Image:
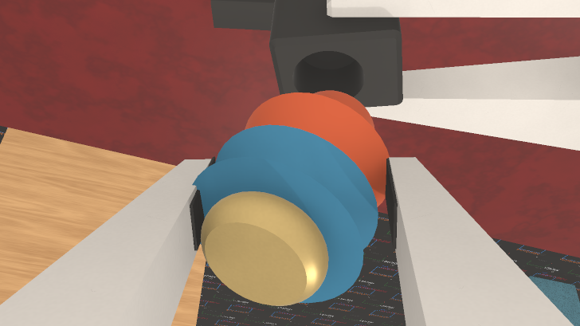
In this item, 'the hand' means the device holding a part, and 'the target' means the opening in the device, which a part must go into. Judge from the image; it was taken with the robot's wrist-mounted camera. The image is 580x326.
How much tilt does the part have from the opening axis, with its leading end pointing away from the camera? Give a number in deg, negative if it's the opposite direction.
13

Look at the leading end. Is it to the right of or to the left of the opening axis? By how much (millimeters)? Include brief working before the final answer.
Leading end at x=336, y=124, opening at x=328, y=78
Gap along the axis ≈ 29.2 mm
Pushed straight in, it lands at x=336, y=63
Its miss has a component of 7.6 px to the right
Scale that way ≈ 2.83 px/mm
Offset = 7.6 / 2.83 = 2.7 mm
=> Right, 2.7 mm

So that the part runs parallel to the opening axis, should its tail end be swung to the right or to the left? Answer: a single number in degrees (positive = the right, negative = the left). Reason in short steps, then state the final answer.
Leading end at x=336, y=124
50 mm back along its center line: x=272, y=234
If it were straight, that would be at x=336, y=270
The difference has a component of 63.3 px to the left
At about 4.08 px/mm, that's 63.3 / 4.08 = 15.5 mm
Its tail end leans asin(15.5 / 50) = 18° that way, so its leading end points to the right
=> 18

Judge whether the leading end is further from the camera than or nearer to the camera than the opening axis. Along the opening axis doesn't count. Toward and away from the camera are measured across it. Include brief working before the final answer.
Leading end at x=336, y=124, opening at x=328, y=78
Gap along the axis ≈ 29.2 mm
Pushed straight in, it lands at x=336, y=63
Its miss has a component of 15.2 px nearer to the camera
Scale that way ≈ 2.13 px/mm
Offset = 15.2 / 2.13 = 7.1 mm
=> Nearer
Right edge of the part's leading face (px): x=373, y=131
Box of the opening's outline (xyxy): [292, 50, 364, 104]
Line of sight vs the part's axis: 38°
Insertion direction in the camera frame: [0.00, -0.69, 0.72]
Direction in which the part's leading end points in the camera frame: [0.31, -0.49, 0.82]
